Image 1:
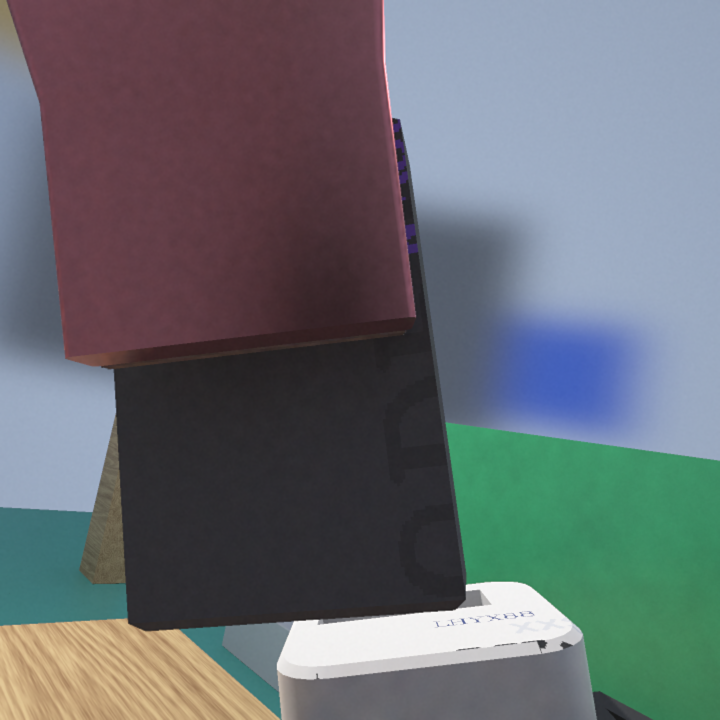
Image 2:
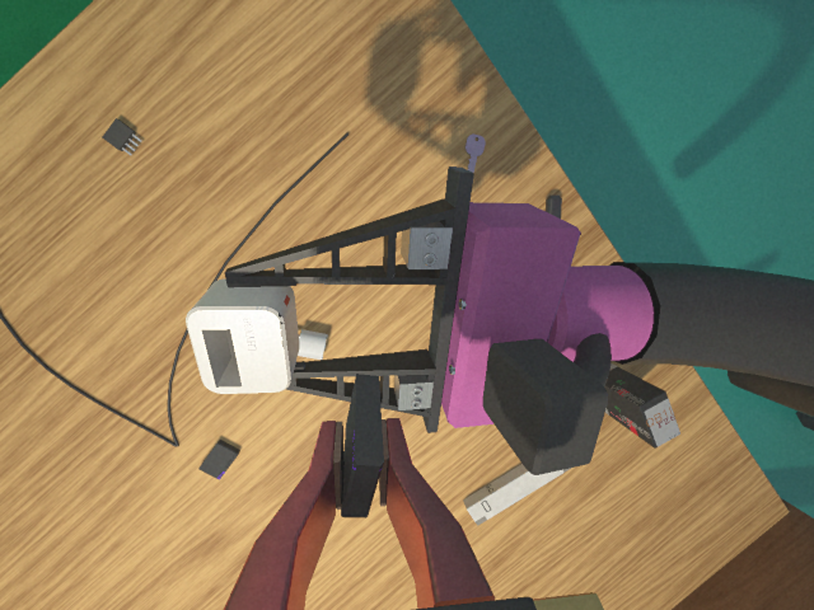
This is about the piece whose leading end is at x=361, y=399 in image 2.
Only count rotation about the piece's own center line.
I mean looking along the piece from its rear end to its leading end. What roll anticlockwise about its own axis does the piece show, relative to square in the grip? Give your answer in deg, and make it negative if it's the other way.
-10
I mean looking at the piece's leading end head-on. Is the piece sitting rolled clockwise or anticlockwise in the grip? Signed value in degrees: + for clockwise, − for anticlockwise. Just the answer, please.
-10
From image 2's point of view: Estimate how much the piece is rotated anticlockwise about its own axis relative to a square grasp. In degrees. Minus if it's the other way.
-10
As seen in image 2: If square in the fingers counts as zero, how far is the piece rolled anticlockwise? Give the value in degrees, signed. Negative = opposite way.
-10
